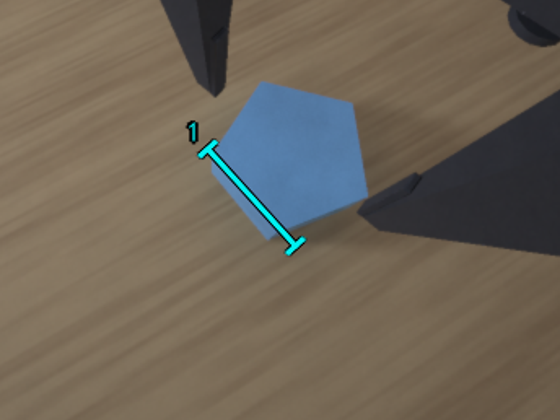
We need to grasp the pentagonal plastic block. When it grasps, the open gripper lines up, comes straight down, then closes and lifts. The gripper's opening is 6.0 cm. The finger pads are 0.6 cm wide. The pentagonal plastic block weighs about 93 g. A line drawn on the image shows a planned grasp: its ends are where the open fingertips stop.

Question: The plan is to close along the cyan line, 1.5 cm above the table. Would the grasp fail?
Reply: No.
